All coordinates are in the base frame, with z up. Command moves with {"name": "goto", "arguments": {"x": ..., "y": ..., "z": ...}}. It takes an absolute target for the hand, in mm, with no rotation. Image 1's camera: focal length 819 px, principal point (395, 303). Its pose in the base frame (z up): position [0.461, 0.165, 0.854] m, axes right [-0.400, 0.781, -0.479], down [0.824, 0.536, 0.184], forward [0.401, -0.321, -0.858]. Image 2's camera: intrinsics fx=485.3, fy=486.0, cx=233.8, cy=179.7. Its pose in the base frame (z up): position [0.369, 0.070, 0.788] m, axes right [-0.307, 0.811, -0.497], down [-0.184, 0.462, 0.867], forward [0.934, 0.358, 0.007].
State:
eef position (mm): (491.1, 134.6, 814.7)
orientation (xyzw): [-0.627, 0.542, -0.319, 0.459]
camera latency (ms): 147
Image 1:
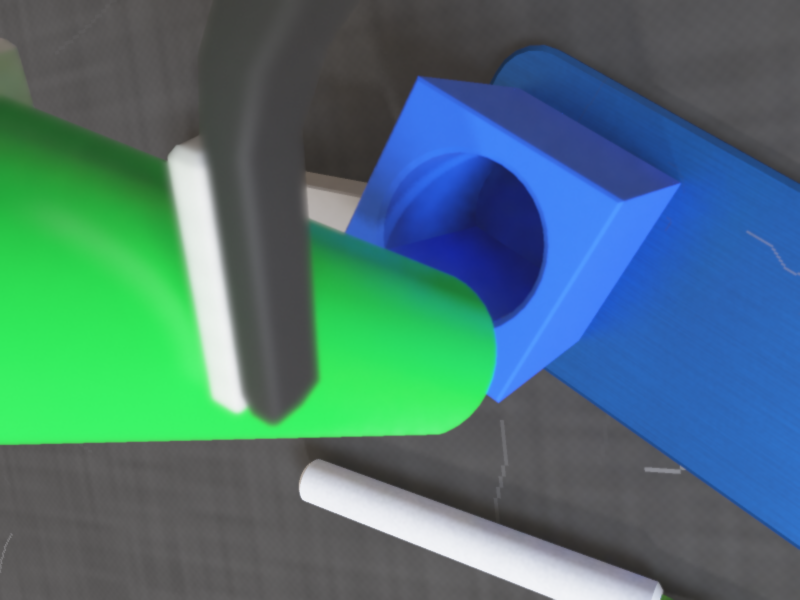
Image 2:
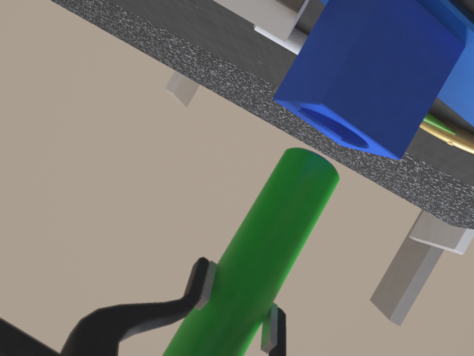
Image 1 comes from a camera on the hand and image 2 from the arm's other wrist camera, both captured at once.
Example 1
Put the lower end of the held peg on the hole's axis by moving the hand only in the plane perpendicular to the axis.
{"name": "goto", "arguments": {"x": 481.1, "y": 129.0, "z": 814.7}}
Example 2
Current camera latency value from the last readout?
147 ms
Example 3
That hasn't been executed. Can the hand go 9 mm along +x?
{"name": "goto", "arguments": {"x": 500.1, "y": 134.6, "z": 814.7}}
